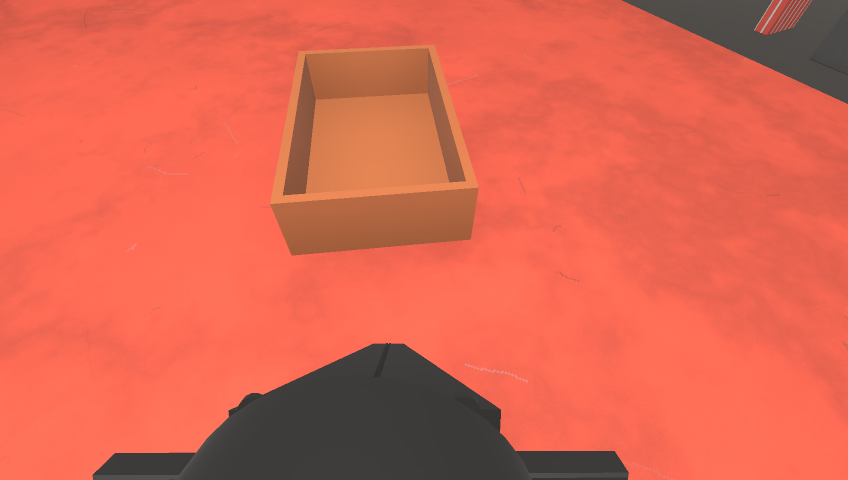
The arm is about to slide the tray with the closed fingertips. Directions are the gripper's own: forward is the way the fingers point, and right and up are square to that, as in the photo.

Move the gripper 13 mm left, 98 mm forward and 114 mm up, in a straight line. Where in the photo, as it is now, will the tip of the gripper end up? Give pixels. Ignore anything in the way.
(374, 48)

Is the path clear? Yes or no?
No
